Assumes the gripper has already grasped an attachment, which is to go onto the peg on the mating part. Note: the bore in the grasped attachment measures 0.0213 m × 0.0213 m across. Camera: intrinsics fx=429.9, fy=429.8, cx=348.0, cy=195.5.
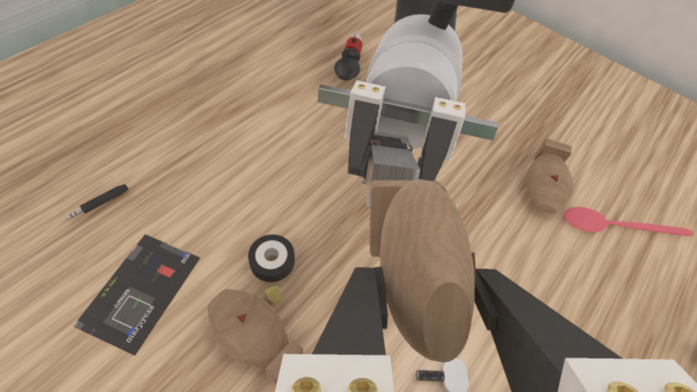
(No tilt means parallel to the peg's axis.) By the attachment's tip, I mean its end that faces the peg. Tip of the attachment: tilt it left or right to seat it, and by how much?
Right by 2°
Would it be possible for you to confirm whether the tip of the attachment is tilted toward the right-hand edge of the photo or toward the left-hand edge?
It is tilted toward the left-hand edge.
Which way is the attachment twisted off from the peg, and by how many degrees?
Counterclockwise, 7°
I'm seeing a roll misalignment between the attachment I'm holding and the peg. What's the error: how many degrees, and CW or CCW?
7° CCW
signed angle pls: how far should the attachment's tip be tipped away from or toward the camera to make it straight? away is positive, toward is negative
-5°
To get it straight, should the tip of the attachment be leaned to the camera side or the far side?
Lean it 5° to the camera side.
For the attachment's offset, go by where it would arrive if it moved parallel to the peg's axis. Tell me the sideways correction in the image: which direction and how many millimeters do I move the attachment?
Left, 1.8 mm
